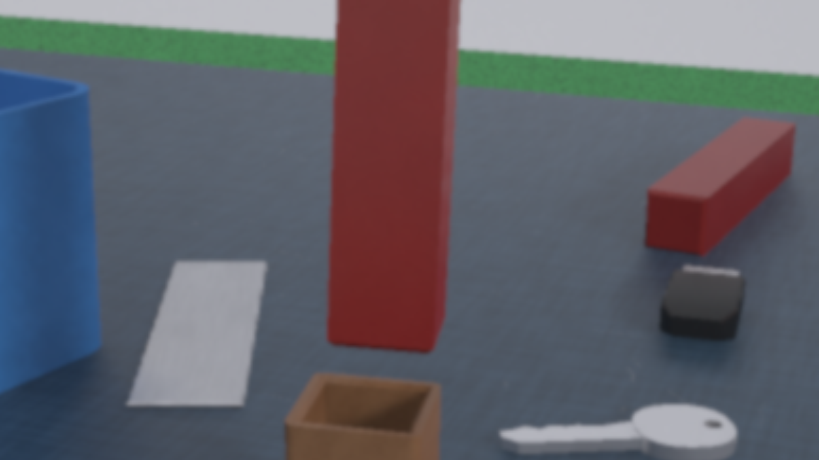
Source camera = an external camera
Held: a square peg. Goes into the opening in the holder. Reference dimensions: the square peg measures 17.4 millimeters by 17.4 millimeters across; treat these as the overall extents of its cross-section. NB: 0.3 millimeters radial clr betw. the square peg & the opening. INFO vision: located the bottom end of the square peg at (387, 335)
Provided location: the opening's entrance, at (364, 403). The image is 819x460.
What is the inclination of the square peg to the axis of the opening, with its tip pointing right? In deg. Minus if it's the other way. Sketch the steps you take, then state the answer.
Tip at (387, 335)
50 mm back along its center line: (399, 35)
If it were straight, that would be at (390, 38)
The difference has a component of 8.4 px right
At about 6.36 px/mm, that's 8.4 / 6.36 = 1.3 mm
Its upper end leans asin(1.3 / 50) = 1° that way, so its tip points left
=> -1

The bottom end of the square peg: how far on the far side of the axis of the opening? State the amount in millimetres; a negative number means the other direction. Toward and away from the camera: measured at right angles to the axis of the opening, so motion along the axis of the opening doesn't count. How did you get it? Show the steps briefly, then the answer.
Tip at (387, 335), opening at (364, 403)
Gap along the axis ≈ 11.2 mm
Pushed straight in, it lands at (386, 397)
Its miss has a component of 6.5 px away from the camera
Scale that way ≈ 2.41 px/mm
Offset = 6.5 / 2.41 = 2.7 mm
=> 2.7

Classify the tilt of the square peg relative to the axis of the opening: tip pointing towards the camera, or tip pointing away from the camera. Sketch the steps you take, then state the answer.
Tip at (387, 335)
50 mm back along its center line: (399, 35)
If it were straight, that would be at (390, 38)
The difference has a component of 2.7 px away from the camera
At about 1.15 px/mm, that's 2.7 / 1.15 = 2.3 mm
Its upper end leans asin(2.3 / 50) = 3° that way, so its tip points towards the camera
=> Towards

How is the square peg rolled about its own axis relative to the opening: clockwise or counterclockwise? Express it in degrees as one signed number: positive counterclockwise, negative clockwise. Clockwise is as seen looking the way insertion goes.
3

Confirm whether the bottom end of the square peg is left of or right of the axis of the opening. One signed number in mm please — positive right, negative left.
3.6

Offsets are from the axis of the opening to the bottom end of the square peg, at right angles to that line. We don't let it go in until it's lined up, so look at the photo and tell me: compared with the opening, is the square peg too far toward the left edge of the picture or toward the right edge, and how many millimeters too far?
Toward the right edge, 3.6 mm
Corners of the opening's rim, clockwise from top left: (325, 377), (427, 387), (407, 430), (299, 419)
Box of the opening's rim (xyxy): [299, 377, 427, 430]
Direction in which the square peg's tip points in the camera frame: [-0.03, 0.96, 0.26]
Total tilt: 3°
